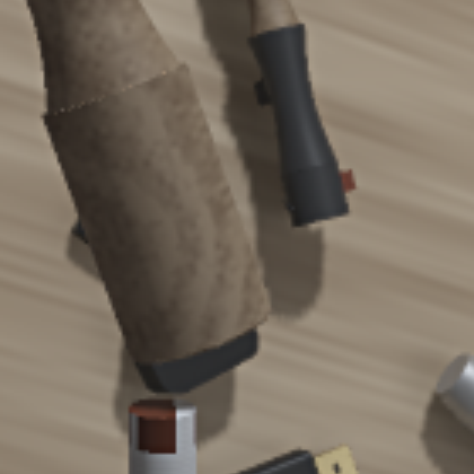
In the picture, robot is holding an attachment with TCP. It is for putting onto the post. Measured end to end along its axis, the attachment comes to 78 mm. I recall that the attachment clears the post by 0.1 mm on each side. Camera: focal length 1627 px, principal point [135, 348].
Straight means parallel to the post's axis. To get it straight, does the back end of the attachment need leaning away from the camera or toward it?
Toward the camera
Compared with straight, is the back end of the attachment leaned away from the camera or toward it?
Away from the camera
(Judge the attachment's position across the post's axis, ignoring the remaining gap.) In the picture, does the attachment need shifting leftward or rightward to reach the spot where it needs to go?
It needs shifting leftward.
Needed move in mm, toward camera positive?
4.3 mm
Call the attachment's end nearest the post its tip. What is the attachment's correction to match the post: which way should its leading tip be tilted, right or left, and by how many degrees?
Left, 20 degrees
